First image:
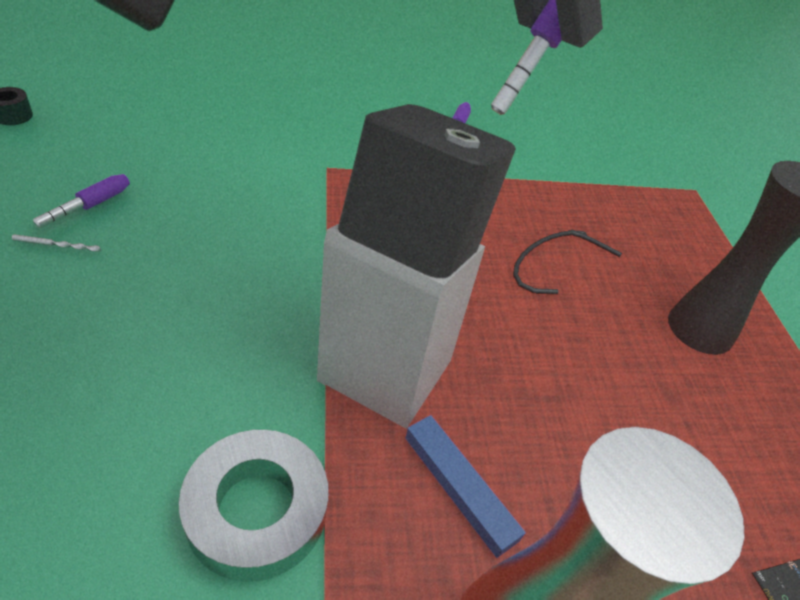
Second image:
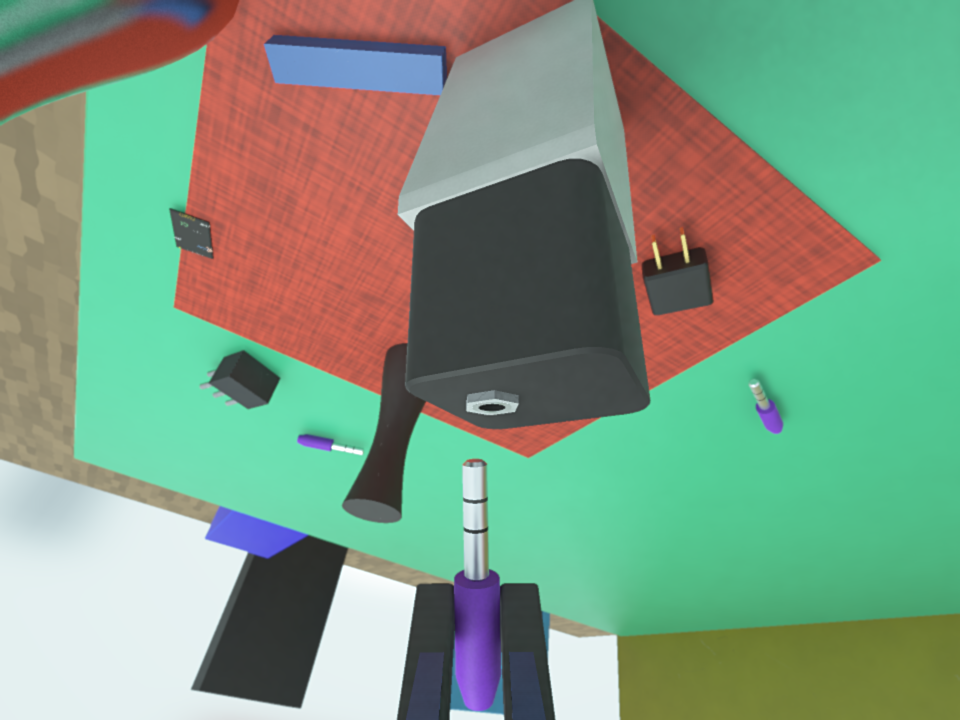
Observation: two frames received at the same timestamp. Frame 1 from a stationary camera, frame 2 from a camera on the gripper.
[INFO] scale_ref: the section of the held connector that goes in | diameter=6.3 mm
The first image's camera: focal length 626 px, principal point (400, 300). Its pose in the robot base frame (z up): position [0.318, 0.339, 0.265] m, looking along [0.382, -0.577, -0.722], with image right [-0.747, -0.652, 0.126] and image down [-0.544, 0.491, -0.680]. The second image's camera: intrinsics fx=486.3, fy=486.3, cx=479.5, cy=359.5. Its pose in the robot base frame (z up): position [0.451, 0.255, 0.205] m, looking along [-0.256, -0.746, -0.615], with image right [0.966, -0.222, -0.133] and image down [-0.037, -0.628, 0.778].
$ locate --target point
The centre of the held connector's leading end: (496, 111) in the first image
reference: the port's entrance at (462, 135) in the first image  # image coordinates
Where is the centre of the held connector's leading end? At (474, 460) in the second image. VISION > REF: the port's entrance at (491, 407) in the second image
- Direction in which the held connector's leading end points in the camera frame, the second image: [-0.02, -1.00, -0.03]
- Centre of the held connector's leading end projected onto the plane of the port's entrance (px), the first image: (486, 140)
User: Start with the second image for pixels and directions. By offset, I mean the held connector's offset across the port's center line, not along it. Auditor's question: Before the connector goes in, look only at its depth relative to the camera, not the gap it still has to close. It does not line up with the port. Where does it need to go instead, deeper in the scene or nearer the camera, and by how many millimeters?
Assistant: Nearer the camera, 8.6 mm
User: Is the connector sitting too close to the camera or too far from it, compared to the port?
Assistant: Too far
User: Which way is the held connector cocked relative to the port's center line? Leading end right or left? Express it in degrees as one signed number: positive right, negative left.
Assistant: -0.5
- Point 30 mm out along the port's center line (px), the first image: (490, 53)
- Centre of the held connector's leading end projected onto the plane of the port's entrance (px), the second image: (474, 416)
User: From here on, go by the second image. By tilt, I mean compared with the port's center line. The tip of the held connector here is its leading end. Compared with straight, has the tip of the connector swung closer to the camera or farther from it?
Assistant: closer
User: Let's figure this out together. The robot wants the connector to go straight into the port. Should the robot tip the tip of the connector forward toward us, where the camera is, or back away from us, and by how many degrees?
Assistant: Back away from us, 23.5 degrees.
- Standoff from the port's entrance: 11.4 mm
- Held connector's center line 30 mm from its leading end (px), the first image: (543, 38)
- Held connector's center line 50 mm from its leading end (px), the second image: (478, 654)
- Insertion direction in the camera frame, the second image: [0.00, -0.93, 0.38]
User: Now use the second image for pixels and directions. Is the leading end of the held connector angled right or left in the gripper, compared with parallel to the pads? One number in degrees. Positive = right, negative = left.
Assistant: -0.5
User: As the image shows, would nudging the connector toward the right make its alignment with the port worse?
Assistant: No
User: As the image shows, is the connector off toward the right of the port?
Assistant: No
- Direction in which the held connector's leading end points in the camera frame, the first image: [-0.54, 0.82, 0.18]
